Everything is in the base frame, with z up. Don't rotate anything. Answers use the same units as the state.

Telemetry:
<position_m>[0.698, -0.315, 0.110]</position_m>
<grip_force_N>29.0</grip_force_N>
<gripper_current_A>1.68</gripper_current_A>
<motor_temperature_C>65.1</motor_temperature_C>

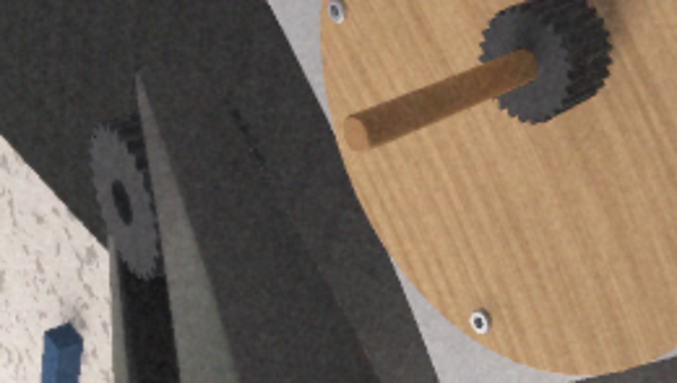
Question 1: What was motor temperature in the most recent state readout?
65.1 C
